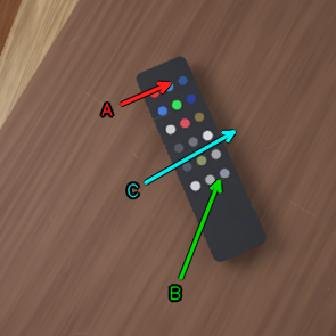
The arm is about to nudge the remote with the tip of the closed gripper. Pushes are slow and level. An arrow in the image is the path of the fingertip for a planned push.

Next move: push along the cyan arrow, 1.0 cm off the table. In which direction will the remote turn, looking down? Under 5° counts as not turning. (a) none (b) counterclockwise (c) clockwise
c
